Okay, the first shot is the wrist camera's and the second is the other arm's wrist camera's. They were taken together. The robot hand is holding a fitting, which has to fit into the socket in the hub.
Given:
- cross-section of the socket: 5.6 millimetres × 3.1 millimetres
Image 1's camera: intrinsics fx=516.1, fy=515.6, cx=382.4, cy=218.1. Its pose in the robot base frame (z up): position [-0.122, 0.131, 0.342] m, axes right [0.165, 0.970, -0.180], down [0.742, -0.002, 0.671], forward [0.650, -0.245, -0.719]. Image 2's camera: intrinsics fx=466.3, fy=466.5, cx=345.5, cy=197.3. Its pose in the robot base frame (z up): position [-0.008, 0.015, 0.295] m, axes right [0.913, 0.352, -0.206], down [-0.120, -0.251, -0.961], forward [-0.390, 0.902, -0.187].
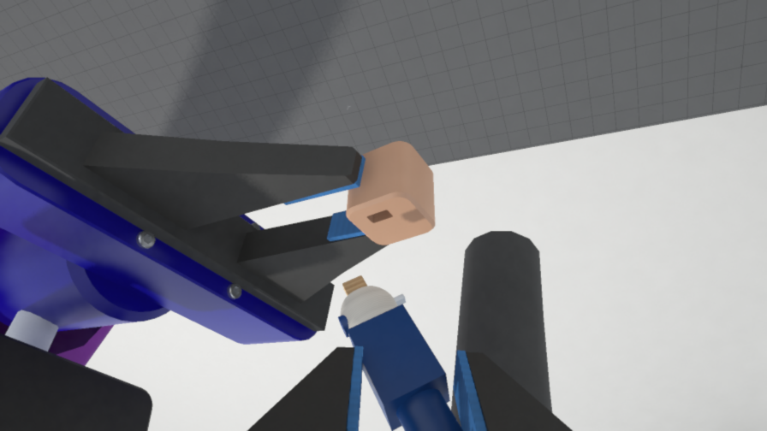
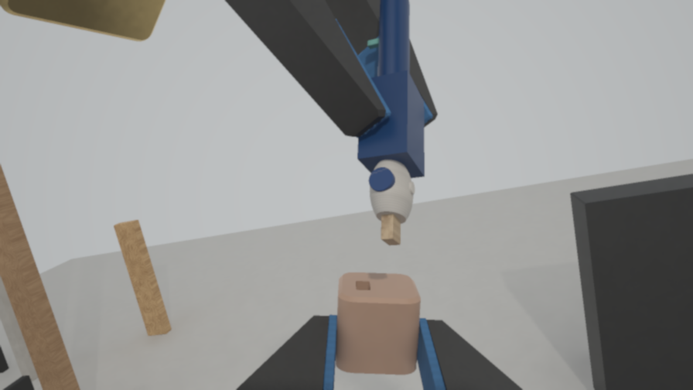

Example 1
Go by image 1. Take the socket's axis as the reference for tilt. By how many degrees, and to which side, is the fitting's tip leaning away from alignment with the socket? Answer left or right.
24 degrees, left
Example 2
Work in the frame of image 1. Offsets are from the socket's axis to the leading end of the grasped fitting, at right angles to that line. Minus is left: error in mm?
-5 mm
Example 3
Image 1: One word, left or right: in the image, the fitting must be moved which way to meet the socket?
right
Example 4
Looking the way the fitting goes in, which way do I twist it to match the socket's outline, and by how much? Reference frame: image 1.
Counterclockwise, 25°
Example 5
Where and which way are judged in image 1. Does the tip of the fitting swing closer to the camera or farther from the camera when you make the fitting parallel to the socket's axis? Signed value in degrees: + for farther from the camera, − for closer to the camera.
-17
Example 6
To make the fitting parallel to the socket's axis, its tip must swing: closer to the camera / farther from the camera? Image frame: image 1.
Closer
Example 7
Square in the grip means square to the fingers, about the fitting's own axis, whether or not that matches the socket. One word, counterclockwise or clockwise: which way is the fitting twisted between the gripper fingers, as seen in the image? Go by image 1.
counterclockwise
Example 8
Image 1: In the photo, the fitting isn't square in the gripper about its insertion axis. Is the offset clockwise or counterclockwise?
Counterclockwise
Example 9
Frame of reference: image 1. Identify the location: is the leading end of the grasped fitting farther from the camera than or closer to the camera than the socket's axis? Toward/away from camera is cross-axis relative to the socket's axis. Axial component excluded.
Farther
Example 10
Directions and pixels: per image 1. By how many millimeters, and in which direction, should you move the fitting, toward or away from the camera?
9 mm toward the camera
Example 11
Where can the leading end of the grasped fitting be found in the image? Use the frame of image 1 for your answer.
(352, 282)
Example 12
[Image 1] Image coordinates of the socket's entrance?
(379, 216)
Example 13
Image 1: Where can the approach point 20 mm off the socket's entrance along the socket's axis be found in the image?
(376, 295)
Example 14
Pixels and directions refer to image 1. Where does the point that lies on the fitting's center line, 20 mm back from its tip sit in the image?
(388, 348)
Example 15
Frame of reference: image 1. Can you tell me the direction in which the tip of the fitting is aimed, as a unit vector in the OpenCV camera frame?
[-0.40, -0.57, 0.72]
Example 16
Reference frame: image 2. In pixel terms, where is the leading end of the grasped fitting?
(390, 242)
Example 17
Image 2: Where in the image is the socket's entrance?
(363, 285)
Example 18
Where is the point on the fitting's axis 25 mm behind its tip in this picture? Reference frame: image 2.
(392, 125)
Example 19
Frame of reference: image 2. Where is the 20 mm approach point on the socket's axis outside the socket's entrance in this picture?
(367, 193)
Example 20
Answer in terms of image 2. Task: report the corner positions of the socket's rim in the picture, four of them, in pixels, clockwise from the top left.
(355, 280), (369, 281), (370, 290), (356, 289)
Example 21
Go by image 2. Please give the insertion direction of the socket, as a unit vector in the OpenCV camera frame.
[-0.04, 0.99, 0.16]
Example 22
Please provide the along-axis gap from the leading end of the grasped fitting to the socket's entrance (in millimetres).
12
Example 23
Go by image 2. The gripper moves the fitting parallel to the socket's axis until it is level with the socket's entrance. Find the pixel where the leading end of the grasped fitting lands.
(387, 303)
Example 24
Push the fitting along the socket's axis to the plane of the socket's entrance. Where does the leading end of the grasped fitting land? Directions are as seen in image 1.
(355, 237)
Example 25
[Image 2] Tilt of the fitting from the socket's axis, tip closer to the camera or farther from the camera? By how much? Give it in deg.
29° closer
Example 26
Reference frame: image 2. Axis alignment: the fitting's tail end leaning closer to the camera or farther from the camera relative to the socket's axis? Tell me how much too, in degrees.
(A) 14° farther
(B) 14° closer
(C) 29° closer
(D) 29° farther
D
